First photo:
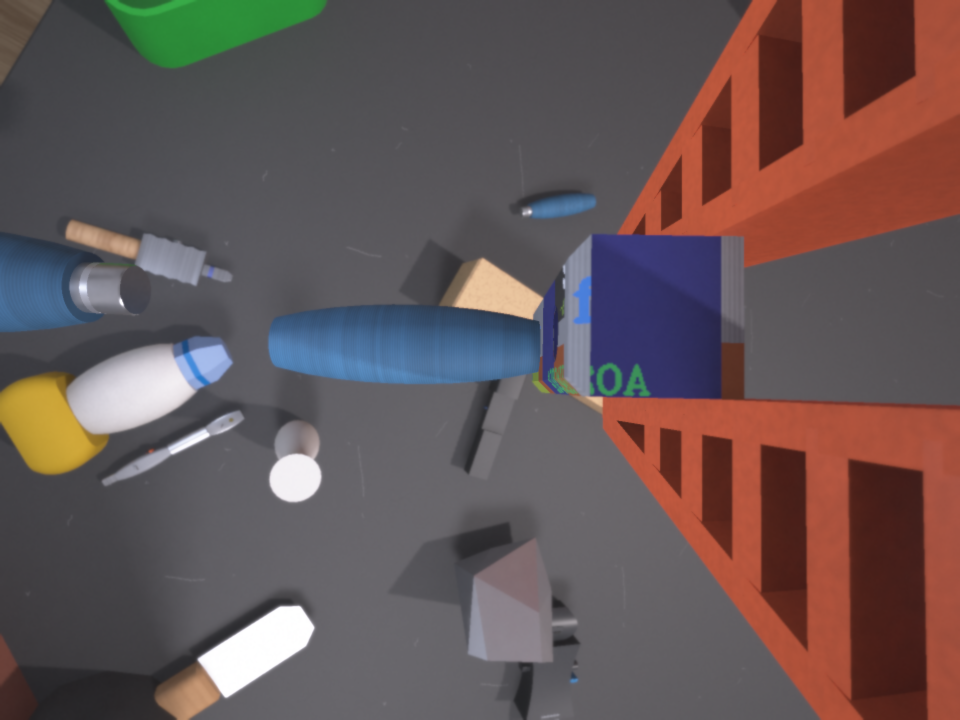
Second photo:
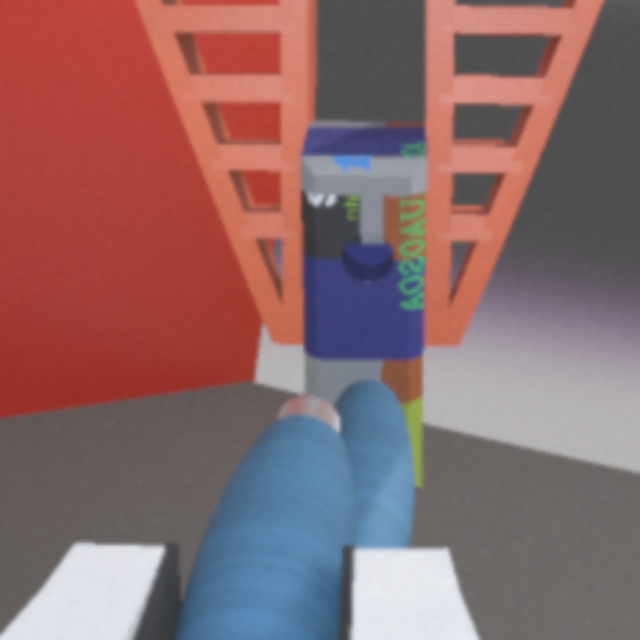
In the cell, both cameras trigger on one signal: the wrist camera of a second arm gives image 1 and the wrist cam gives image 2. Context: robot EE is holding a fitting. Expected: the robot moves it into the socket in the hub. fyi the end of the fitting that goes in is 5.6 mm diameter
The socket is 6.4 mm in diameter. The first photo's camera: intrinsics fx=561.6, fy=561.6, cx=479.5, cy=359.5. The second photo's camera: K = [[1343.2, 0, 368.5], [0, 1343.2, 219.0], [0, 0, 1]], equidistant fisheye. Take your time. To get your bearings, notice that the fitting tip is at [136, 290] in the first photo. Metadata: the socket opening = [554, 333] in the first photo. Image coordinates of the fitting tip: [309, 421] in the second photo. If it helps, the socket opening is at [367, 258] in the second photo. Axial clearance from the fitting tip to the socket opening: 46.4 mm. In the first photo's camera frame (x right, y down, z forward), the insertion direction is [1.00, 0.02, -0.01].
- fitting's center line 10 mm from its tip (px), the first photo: [47, 285]
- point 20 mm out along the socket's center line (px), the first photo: [381, 330]
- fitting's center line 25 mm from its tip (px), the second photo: [269, 594]
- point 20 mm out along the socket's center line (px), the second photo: [361, 330]
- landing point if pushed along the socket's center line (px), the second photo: [337, 230]
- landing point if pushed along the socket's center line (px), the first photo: [559, 297]

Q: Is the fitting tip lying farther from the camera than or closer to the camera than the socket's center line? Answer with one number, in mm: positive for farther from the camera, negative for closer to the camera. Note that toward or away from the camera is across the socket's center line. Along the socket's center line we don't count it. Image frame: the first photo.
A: -3

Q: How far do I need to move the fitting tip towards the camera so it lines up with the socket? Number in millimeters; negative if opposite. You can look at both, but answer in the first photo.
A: -3

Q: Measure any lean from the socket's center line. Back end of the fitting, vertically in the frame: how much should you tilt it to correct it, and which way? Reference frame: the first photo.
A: 2.3°, down

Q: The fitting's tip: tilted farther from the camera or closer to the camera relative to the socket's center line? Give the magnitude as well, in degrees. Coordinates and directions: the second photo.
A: closer, 1.4°
